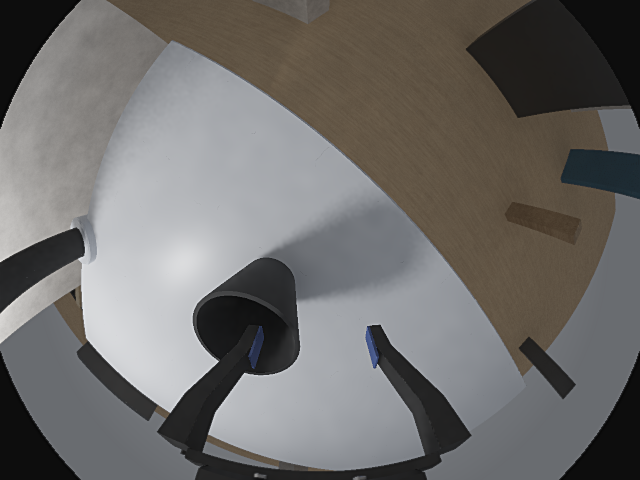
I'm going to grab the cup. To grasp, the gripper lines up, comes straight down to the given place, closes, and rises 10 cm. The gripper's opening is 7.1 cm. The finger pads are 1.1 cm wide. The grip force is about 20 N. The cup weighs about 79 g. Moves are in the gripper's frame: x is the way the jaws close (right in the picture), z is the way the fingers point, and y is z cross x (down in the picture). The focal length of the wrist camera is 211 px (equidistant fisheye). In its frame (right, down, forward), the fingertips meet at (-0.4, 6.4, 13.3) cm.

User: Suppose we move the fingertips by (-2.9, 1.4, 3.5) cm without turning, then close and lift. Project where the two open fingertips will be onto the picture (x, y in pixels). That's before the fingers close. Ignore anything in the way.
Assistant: (243, 315) and (323, 318)

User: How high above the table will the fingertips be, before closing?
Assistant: 6.4 cm

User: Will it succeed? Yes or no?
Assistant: Yes

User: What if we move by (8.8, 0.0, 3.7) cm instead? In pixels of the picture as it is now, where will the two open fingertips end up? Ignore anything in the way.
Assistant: (376, 302) and (446, 295)

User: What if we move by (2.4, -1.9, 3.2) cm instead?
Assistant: (299, 287) and (389, 284)

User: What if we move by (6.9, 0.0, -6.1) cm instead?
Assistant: (382, 408) and (492, 376)

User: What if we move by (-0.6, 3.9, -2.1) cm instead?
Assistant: (258, 386) and (356, 388)
